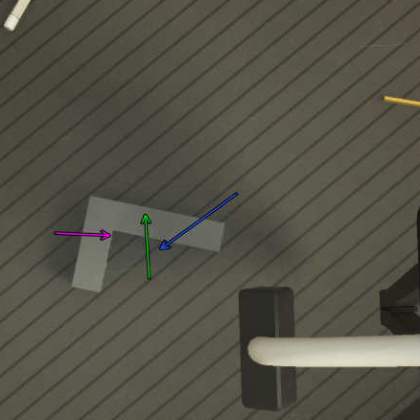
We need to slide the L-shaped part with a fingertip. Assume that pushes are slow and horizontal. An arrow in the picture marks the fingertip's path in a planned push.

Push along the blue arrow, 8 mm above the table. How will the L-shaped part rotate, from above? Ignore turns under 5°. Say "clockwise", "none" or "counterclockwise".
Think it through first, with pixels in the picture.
The push goes from (236, 193) to (161, 248).
In the picture, it goes mostly left.
The center of mass is at (134, 235).
The push's line passes below the center of mass.
Pushing left, below the center of mass, turns it clockwise.
Answer: clockwise
